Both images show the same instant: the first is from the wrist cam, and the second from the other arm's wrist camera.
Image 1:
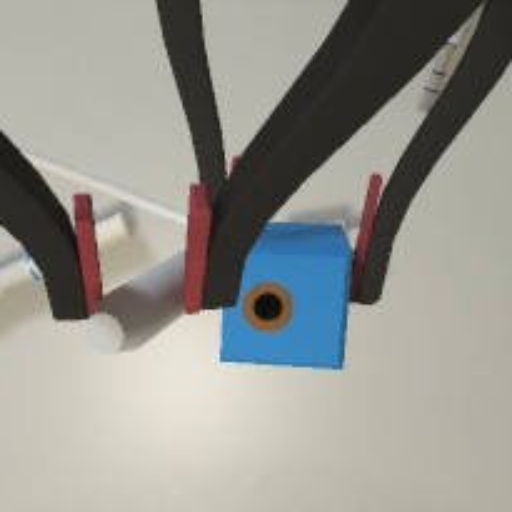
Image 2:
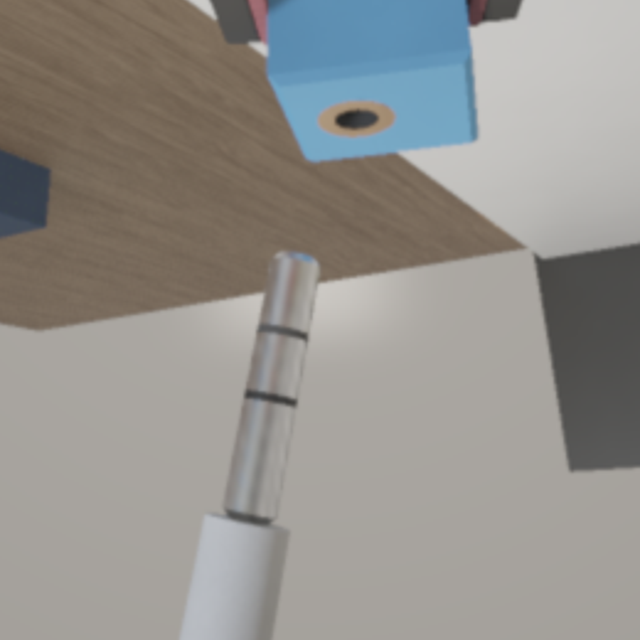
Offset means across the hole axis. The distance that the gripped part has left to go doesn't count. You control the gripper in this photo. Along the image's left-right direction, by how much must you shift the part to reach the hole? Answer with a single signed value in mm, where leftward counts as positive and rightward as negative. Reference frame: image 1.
-6.3 mm
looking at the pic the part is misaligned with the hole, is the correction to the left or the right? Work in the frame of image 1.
to the right
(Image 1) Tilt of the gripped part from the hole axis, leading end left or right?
Right
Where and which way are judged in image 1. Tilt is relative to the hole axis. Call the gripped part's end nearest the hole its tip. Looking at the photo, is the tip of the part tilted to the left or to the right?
To the right.
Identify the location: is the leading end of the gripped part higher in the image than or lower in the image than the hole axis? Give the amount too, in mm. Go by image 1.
Higher, 18.9 mm
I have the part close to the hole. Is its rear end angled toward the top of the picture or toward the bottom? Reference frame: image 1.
Bottom
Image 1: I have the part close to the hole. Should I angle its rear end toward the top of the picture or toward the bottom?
Top
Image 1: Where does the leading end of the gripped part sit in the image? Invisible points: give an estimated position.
(238, 243)
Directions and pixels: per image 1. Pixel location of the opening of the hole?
(267, 307)
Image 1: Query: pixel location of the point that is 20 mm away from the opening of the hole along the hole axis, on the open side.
(265, 324)
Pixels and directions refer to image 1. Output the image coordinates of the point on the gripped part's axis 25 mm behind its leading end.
(199, 269)
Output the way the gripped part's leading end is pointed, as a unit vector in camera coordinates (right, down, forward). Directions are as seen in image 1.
[0.44, -0.29, 0.85]
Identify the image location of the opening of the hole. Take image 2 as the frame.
(356, 119)
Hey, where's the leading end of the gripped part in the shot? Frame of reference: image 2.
(297, 256)
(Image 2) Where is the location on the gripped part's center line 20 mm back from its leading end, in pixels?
(265, 426)
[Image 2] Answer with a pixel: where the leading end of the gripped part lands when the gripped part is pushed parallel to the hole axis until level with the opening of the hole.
(292, 64)
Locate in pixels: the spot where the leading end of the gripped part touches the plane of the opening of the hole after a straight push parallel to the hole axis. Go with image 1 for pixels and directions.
(245, 228)
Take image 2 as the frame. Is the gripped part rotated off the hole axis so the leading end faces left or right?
Right
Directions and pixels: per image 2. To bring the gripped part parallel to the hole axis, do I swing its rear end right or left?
Right
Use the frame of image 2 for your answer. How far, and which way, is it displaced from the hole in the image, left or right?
9.2 mm left
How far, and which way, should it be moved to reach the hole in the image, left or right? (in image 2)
9.2 mm right
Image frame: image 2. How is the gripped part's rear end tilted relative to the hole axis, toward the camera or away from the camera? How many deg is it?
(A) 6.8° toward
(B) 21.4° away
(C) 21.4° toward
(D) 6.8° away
D
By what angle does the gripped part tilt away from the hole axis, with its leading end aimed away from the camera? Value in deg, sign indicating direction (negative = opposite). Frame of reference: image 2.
-6.8
